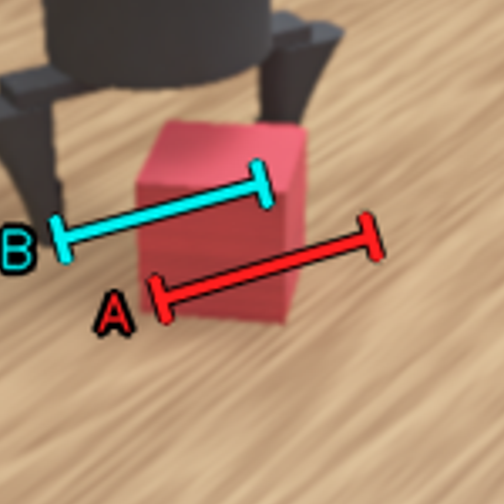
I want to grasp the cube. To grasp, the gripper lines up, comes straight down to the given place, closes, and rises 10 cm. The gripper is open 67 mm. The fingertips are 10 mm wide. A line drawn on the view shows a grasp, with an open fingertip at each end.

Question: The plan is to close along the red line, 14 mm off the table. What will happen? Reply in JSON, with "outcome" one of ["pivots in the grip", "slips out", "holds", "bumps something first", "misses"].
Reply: {"outcome": "slips out"}
